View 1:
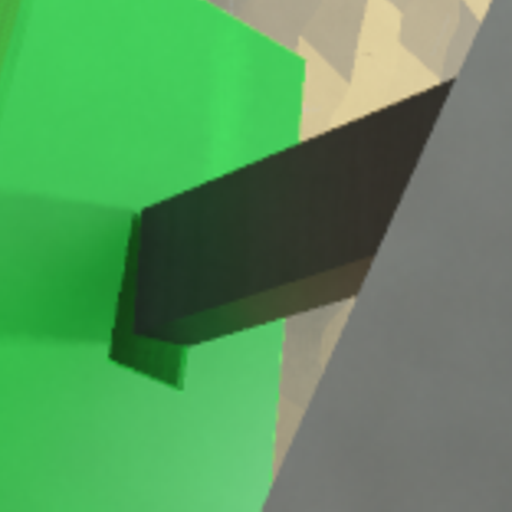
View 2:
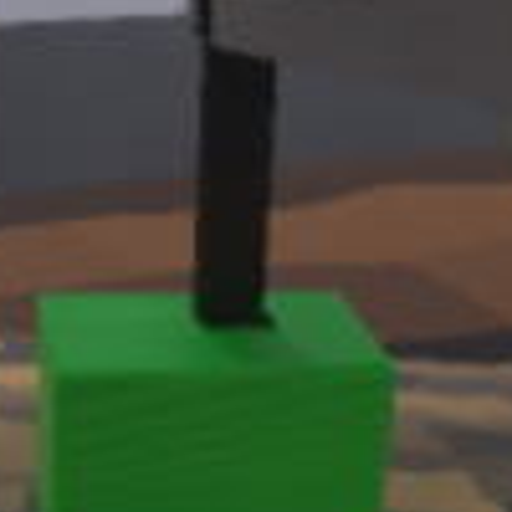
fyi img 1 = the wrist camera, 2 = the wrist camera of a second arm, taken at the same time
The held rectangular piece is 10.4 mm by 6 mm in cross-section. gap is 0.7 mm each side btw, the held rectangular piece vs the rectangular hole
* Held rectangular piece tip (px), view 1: (162, 277)
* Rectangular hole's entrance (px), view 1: (157, 299)
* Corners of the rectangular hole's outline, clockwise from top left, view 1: (136, 217), (198, 247), (179, 386), (111, 358)
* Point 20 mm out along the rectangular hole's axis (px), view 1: (317, 245)
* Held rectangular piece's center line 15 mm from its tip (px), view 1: (277, 236)
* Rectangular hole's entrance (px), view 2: (238, 321)
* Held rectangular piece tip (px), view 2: (227, 320)
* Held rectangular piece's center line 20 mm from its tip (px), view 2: (233, 201)
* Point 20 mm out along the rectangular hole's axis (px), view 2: (244, 202)
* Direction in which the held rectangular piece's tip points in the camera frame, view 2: [0.00, 0.94, 0.35]
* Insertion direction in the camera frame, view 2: [0.00, 0.94, 0.34]
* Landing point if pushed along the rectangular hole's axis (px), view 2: (227, 321)
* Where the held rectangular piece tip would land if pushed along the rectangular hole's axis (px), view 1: (161, 278)
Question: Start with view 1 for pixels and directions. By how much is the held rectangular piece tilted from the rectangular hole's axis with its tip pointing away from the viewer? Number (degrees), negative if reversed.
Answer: 0
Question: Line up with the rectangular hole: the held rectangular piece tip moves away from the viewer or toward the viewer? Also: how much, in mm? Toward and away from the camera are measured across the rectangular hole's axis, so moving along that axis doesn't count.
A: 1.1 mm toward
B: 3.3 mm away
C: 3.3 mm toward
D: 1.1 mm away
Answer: A
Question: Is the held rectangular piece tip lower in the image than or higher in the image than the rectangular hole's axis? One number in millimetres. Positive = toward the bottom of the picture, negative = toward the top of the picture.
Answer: -1.6
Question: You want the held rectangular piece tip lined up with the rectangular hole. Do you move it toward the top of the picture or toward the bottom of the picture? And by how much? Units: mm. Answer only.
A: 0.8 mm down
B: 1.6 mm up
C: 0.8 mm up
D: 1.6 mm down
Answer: D
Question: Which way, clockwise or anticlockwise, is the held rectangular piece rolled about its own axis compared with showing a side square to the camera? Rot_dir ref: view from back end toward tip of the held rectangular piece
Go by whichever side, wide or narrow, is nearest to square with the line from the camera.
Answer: Clockwise
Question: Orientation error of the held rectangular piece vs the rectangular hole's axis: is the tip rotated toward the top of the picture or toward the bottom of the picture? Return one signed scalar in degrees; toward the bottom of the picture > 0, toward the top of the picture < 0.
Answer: 0
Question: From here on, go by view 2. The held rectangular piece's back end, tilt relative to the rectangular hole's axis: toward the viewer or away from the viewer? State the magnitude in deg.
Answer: 0 deg
